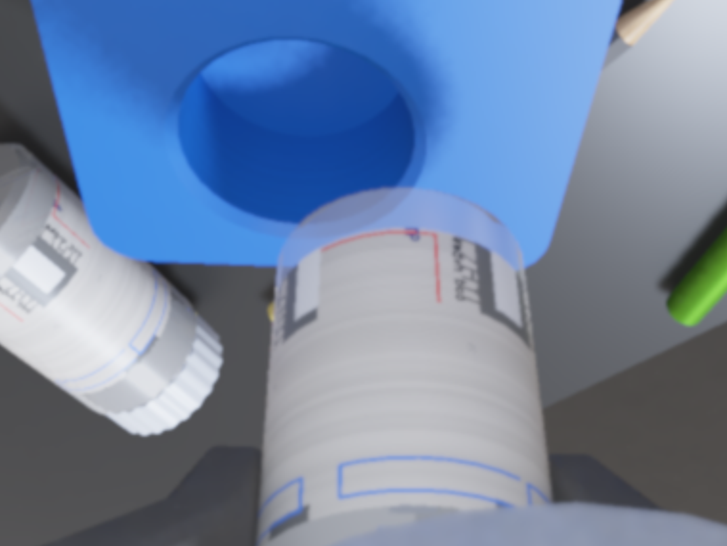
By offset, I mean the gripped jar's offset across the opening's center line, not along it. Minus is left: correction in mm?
-18.1 mm
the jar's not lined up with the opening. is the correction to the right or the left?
to the left
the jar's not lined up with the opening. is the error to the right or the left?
to the right
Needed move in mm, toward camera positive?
5.5 mm
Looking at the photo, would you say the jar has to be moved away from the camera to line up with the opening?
No
